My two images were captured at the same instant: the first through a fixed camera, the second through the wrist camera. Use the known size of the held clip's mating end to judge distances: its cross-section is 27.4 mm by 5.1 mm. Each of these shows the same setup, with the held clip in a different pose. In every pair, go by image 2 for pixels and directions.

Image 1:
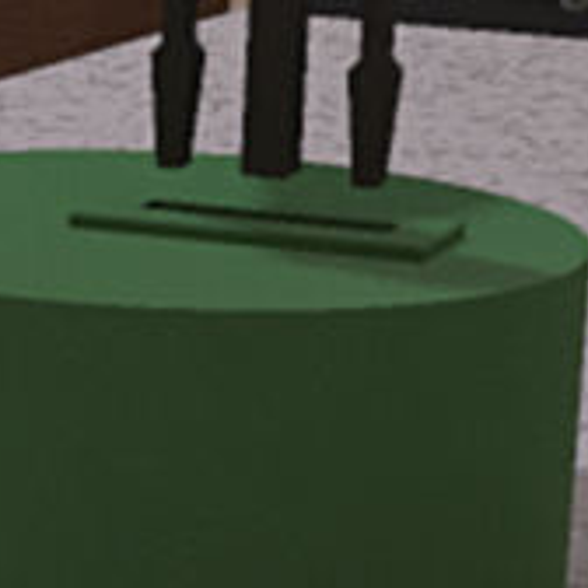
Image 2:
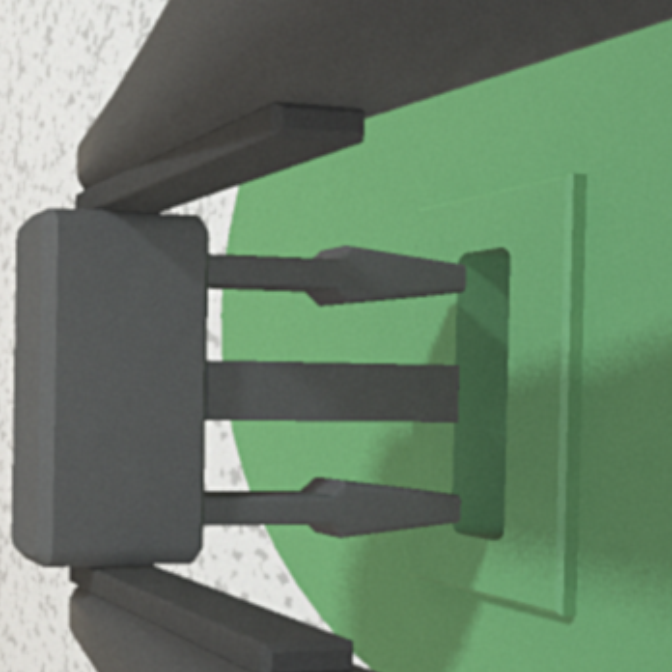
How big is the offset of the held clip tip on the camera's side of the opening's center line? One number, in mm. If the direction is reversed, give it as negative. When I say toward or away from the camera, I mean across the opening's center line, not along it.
0
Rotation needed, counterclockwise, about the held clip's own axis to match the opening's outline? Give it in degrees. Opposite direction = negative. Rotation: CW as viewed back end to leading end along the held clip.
0
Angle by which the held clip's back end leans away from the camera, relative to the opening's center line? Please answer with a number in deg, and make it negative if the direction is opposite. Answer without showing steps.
0
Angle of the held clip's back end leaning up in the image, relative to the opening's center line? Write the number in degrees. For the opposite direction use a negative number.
0
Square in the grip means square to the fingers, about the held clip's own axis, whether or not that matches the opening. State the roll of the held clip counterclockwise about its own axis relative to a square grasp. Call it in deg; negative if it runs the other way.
0
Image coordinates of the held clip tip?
(441, 393)
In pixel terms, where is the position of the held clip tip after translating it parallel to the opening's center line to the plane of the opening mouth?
(480, 394)

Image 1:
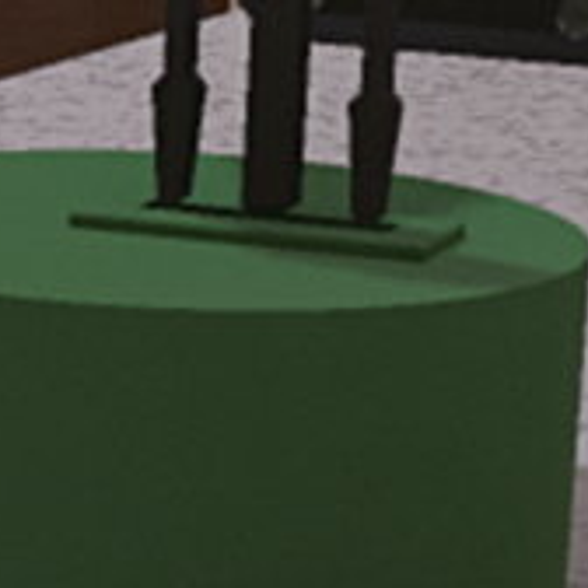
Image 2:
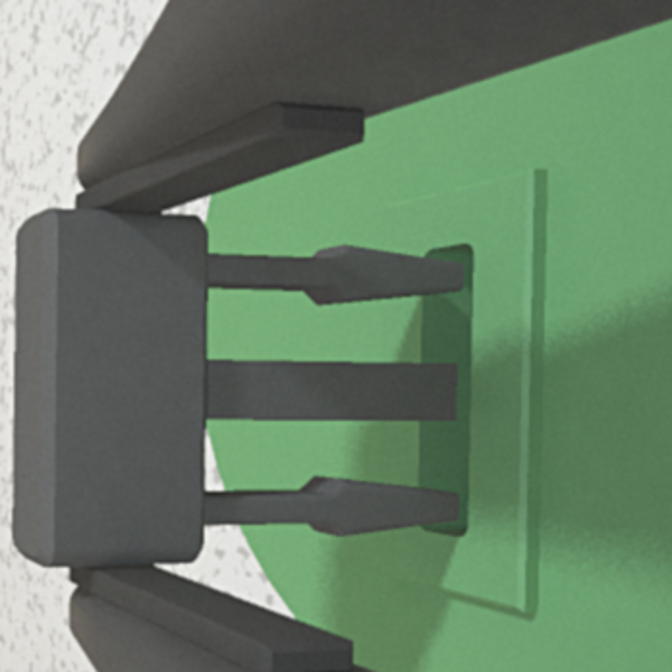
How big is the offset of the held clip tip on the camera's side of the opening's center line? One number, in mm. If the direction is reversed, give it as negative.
0
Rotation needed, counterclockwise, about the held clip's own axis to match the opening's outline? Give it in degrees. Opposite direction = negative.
0
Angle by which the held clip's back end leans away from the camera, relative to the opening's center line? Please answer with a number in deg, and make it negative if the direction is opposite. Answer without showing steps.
0
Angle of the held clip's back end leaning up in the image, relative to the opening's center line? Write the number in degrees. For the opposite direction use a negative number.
0
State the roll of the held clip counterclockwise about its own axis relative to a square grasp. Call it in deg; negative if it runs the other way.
0
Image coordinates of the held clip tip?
(439, 391)
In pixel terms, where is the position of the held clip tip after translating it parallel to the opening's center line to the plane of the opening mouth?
(446, 392)

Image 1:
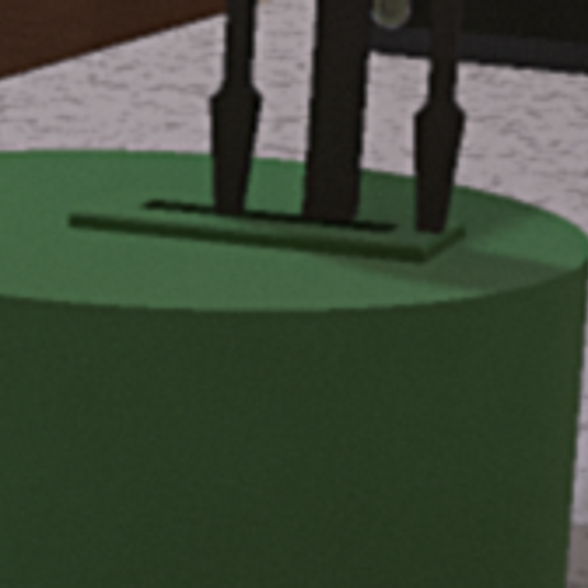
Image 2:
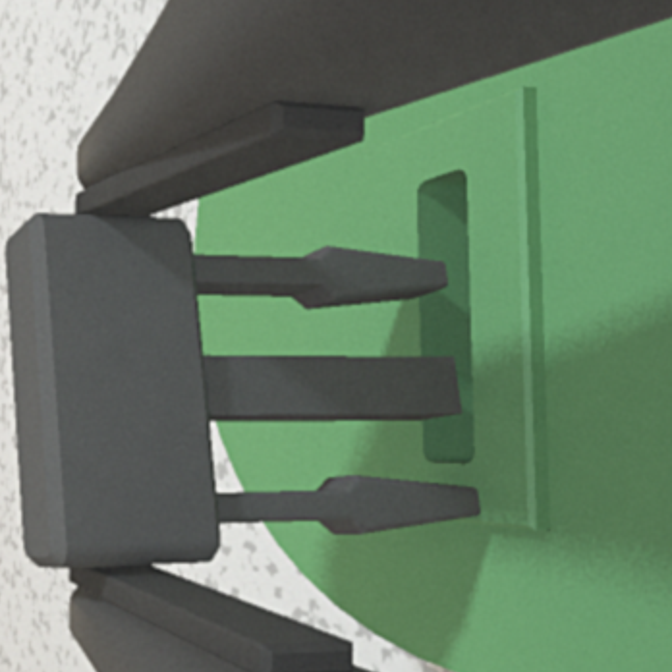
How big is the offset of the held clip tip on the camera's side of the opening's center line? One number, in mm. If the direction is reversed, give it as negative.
0
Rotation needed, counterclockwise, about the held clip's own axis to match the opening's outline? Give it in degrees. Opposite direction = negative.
-7
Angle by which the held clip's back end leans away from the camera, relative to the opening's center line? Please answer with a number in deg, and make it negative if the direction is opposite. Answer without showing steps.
0
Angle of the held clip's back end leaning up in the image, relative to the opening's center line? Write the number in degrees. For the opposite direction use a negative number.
-1
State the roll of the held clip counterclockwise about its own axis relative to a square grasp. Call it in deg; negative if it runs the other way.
10
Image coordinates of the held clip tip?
(441, 389)
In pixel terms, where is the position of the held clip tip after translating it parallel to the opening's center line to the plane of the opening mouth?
(443, 389)

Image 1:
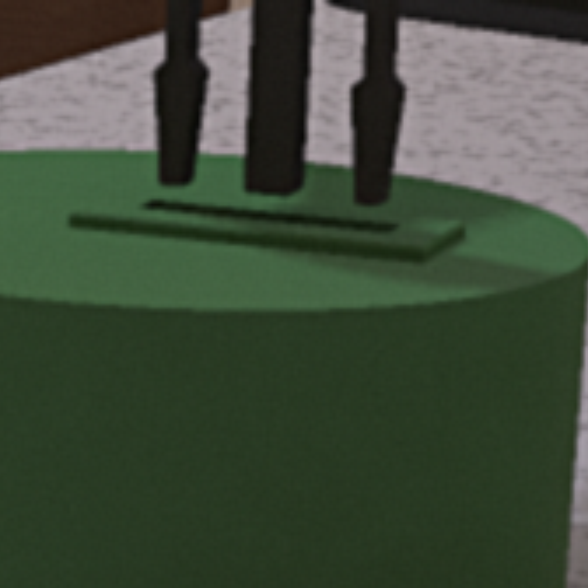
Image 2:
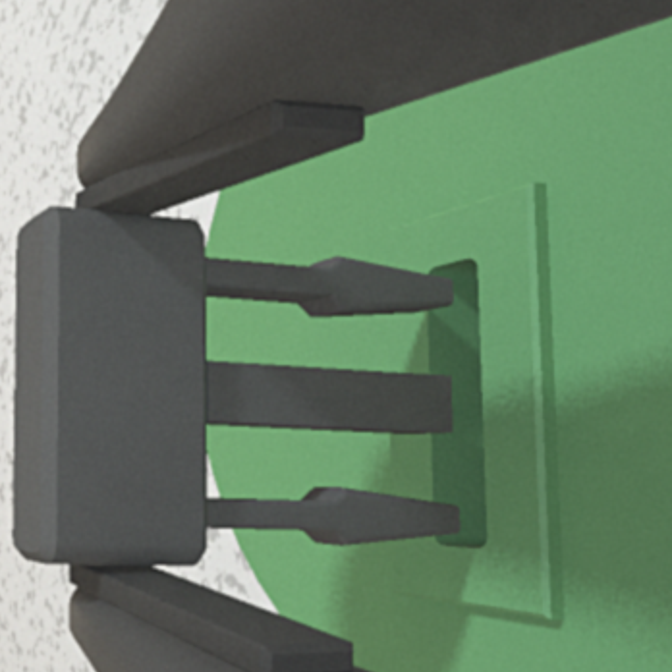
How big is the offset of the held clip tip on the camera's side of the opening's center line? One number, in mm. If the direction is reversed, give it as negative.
0
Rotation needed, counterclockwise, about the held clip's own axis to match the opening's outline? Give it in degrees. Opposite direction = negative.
0
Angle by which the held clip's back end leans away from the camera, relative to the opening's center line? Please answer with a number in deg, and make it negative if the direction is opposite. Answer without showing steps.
0
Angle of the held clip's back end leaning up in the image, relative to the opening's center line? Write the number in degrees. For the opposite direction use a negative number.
0
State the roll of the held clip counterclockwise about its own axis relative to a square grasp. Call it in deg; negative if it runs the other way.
5
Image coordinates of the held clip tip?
(434, 406)
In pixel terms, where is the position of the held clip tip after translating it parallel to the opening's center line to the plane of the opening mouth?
(456, 407)

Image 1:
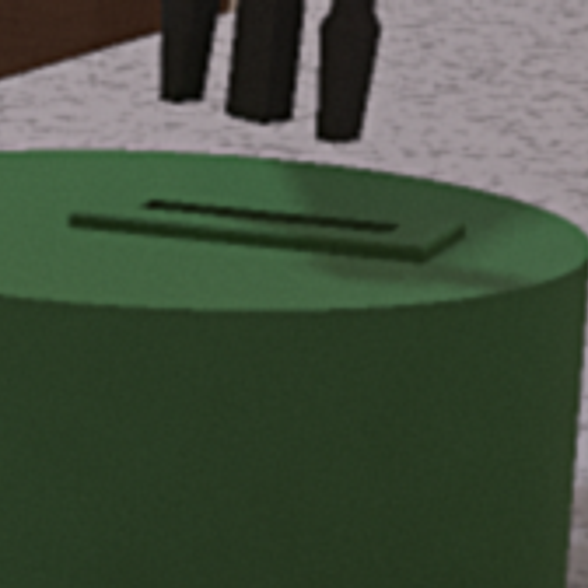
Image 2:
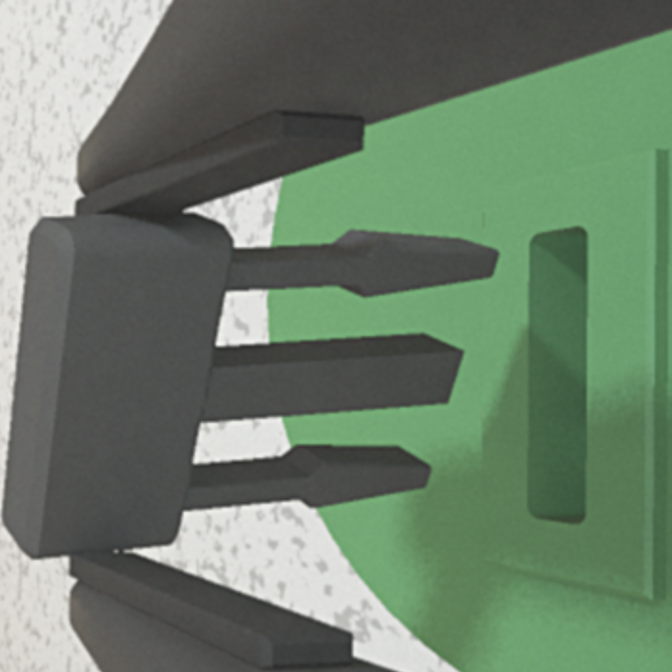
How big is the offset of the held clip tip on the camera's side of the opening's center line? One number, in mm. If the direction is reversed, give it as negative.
-3
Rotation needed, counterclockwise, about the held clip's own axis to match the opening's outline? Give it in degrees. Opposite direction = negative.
23
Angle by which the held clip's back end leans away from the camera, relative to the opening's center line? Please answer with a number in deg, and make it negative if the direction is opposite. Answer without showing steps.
0
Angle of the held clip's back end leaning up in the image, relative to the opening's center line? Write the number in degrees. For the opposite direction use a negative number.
-3
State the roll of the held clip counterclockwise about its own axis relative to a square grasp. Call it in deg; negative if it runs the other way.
-23
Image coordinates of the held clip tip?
(440, 367)
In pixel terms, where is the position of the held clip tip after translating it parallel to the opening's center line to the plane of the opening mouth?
(532, 367)
